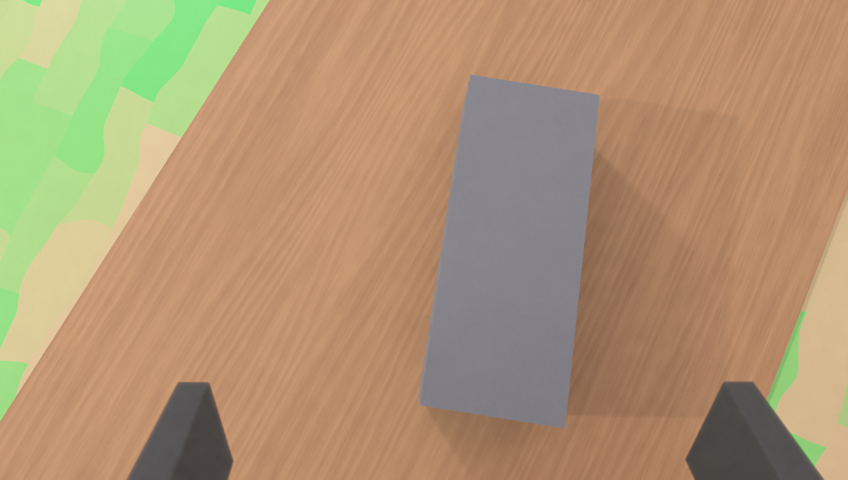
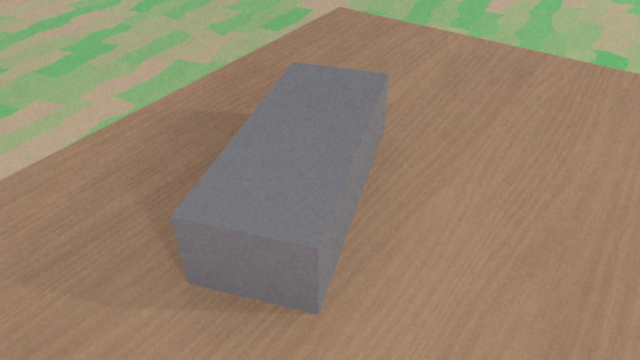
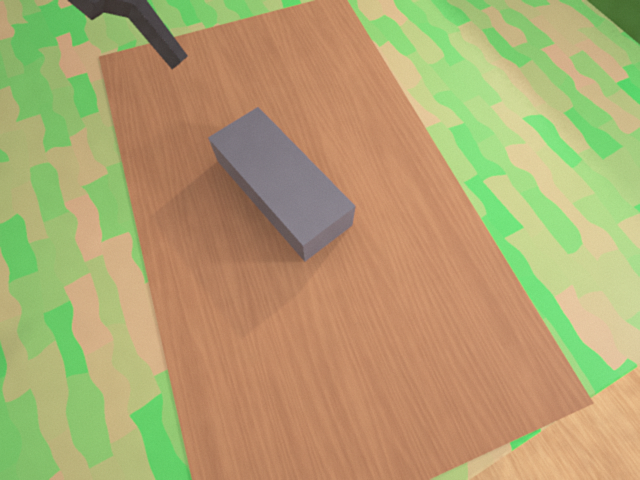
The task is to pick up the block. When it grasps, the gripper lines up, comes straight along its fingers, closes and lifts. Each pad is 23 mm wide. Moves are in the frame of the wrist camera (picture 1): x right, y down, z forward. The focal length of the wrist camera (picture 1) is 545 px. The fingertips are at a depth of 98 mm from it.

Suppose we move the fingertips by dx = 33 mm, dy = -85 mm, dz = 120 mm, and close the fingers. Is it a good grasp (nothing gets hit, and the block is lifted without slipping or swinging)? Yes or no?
Yes
